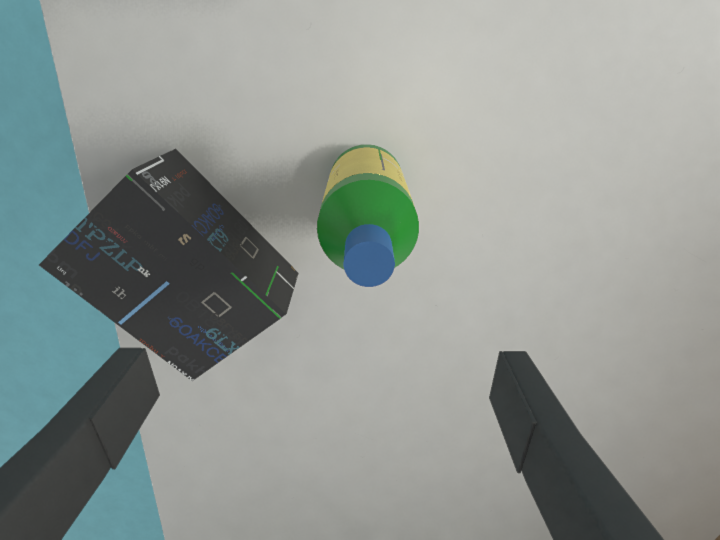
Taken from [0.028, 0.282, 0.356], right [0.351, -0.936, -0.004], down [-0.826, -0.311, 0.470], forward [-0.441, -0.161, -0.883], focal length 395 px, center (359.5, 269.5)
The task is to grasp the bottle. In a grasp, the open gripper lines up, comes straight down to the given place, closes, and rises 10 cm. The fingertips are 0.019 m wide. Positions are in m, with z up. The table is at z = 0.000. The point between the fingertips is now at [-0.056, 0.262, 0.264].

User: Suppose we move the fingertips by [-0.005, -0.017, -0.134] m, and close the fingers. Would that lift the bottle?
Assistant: Yes
